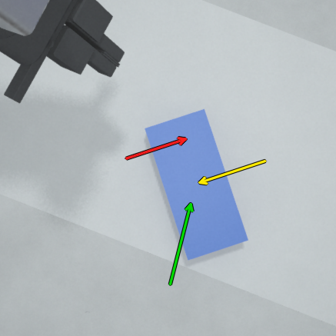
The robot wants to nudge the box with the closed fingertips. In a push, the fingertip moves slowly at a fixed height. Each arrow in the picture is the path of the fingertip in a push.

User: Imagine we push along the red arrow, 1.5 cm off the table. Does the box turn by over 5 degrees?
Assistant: Yes.
